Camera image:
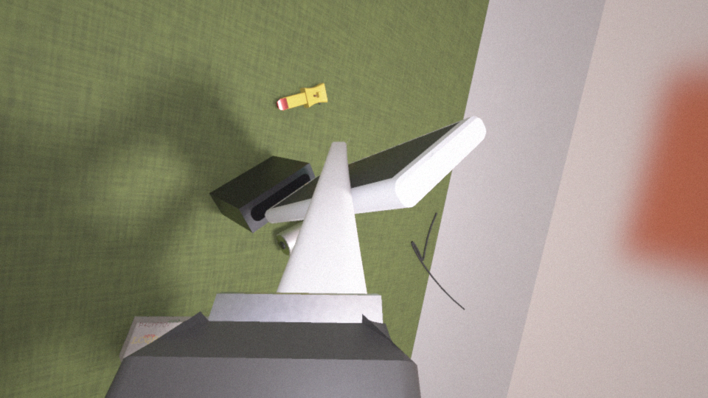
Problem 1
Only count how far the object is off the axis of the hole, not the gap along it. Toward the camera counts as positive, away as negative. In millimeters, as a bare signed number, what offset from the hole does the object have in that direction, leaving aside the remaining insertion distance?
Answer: -1.6

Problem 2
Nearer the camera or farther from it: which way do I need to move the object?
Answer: Nearer the camera.

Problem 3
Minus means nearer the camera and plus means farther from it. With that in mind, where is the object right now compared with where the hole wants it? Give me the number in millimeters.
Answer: +1.6 mm

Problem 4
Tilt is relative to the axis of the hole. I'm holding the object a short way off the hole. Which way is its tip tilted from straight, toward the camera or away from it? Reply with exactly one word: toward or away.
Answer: away

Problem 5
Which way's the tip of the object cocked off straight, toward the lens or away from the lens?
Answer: Away

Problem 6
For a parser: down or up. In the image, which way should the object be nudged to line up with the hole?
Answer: down

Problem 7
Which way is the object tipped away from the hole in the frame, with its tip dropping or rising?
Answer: dropping

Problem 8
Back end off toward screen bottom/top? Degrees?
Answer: Toward screen top, 13°

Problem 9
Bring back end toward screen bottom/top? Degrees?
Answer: Toward screen bottom, 13°
